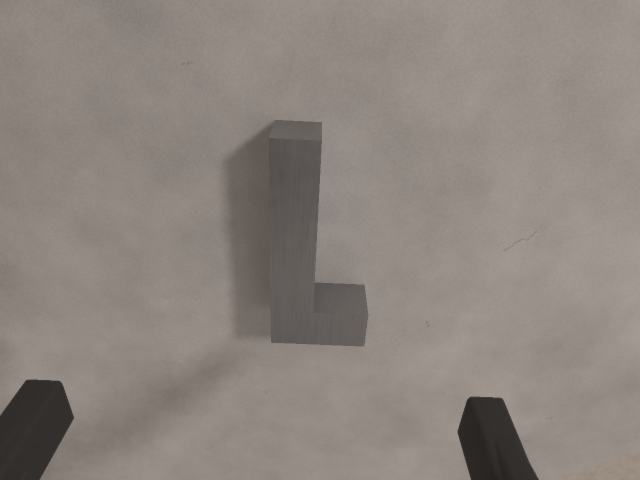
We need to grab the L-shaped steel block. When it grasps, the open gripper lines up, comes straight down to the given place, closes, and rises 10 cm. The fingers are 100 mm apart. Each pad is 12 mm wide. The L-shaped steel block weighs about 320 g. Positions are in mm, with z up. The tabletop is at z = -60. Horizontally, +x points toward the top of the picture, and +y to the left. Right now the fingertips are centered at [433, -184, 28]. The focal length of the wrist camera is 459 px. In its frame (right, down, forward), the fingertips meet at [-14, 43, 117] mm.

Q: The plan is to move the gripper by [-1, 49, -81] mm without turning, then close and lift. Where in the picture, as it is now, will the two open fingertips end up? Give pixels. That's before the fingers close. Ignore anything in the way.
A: [46, 240] and [290, 250]

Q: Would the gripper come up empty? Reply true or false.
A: true

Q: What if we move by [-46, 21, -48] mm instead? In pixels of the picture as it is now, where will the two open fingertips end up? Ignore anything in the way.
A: [108, 380] and [360, 390]

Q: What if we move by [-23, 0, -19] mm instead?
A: [118, 402] and [435, 414]

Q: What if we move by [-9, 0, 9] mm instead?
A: [62, 454] and [464, 468]

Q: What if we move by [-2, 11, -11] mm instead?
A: [48, 372] and [409, 386]

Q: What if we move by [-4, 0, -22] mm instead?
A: [107, 350] and [441, 363]

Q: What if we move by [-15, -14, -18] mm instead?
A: [157, 387] and [485, 399]
